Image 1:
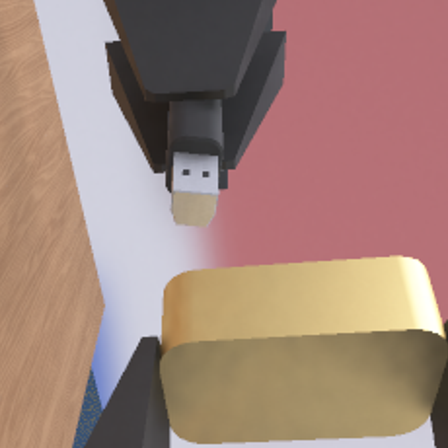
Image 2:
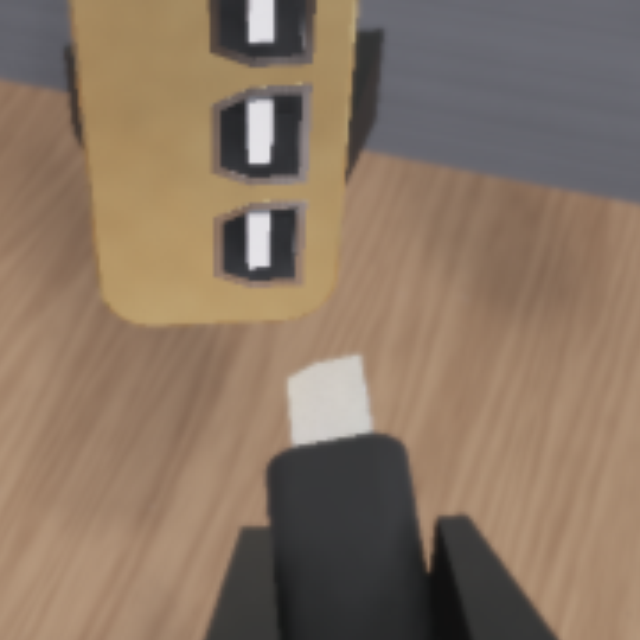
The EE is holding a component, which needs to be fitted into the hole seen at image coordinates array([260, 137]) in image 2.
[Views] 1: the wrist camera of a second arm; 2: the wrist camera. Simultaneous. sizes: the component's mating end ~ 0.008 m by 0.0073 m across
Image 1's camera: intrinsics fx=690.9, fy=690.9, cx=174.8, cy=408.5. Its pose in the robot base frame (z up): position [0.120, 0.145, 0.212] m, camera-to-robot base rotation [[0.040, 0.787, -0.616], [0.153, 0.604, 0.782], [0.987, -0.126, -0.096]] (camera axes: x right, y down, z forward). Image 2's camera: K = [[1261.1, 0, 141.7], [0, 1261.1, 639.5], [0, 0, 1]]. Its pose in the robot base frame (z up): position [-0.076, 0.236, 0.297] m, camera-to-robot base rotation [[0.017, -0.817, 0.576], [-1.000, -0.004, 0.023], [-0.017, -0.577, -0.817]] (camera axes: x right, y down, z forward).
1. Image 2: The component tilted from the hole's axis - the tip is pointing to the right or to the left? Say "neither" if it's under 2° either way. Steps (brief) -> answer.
Tip at [328, 391]
30 mm back along its center line: [355, 624]
If it were straight, that would be at [355, 623]
The difference has a component of 0.2 px to the left
At about 11.98 px/mm, that's 0.2 / 11.98 = 0.0 mm
Its tail end leans asin(0.0 / 30) = 0° that way
Answer: neither
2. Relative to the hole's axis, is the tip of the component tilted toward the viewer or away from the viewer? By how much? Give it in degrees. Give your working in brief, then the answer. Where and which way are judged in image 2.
Tip at [328, 391]
30 mm back along its center line: [355, 624]
If it were straight, that would be at [355, 623]
The difference has a component of 0.8 px away from the viewer
At about 7.48 px/mm, that's 0.8 / 7.48 = 0.1 mm
Its tail end leans asin(0.1 / 30) = 0° that way
Answer: 0°
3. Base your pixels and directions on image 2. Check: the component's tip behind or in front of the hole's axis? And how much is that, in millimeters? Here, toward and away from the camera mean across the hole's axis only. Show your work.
Image 2: tip at [328, 391], hole at [260, 137]
Image 1: tip at [193, 210], hole at [298, 300]
Let g be the gap along the axis, d the offset away from image 2's camera, and s the offset to the right in image 2
s ≈ 4.2 mm
In image 2 it looks 24.3 mm out along the axis: 0.49 g + 0.87 d - 0.03 s = 24.3
In image 1 it looks 18.5 mm out along the axis: 0.7 g + 0.17 d + 0.7 s = 18.5
Solving: g = 17.9 mm, d = 18.0 mm
Answer: Behind, 18.0 mm
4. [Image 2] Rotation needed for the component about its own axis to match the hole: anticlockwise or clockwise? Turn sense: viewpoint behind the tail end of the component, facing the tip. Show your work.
Across its tip, its midline runs from [292, 398] to [365, 384]
Matched to the hole, that would run from [291, 393] to [365, 390]
So it's rolled about 12° anticlockwise
Answer: Clockwise
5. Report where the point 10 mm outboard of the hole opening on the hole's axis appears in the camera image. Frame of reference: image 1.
[294, 260]
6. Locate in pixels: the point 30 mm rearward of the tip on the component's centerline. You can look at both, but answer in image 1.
[194, 119]
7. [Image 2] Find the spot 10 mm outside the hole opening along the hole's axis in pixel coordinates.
[264, 193]
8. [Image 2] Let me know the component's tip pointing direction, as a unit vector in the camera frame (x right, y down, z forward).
[0.02, -0.78, 0.63]
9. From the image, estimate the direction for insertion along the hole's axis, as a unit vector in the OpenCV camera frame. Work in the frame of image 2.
[0.02, -0.78, 0.63]
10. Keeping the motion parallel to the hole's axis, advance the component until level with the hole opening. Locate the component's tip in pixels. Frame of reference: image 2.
[316, 283]
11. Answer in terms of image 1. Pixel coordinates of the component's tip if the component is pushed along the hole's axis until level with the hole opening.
[192, 279]
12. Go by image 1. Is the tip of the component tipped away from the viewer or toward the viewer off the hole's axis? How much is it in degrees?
0°
